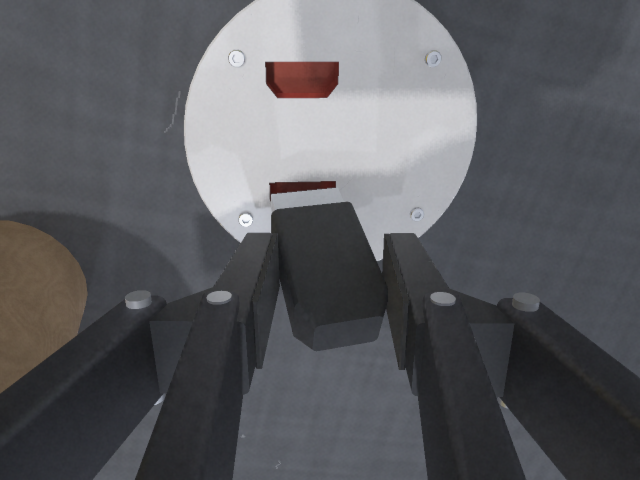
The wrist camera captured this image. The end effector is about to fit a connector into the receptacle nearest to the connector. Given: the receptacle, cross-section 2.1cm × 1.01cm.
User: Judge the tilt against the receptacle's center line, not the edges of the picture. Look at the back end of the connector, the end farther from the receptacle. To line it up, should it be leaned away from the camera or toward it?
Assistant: Toward it

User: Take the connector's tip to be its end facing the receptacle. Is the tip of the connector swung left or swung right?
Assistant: It's swung left.

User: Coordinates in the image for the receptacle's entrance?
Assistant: (302,196)

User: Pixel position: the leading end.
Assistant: (304,202)

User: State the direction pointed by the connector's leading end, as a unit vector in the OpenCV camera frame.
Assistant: [-0.24, -0.70, 0.68]

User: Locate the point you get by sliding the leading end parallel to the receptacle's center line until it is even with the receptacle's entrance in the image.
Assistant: (302,196)

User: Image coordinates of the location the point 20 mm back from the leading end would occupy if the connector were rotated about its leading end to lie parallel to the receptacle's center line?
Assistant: (309,229)
